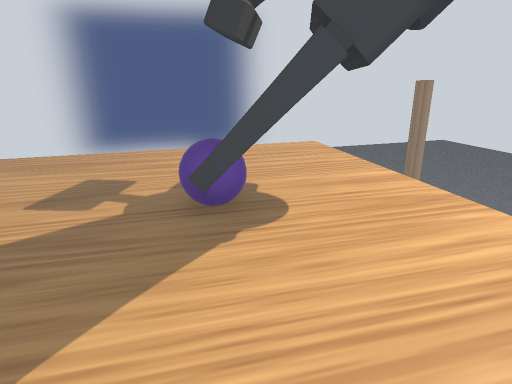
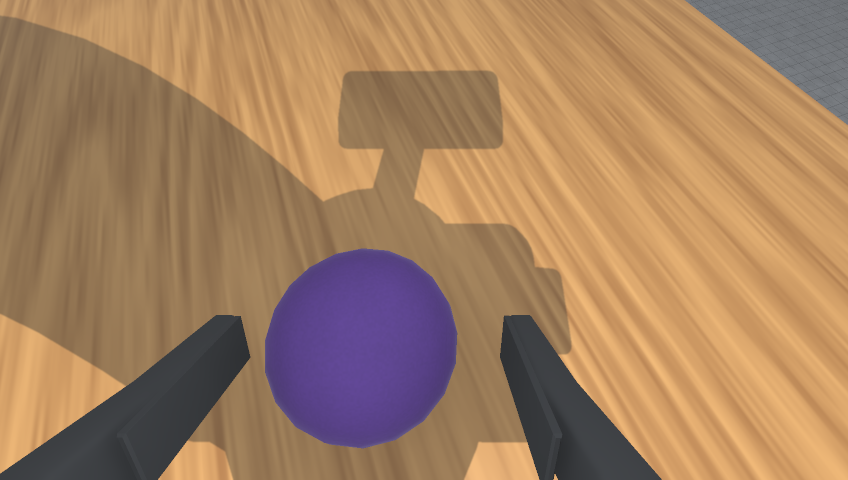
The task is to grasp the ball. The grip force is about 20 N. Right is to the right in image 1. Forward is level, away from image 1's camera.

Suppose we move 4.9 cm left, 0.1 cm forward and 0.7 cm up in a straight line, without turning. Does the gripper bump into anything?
No
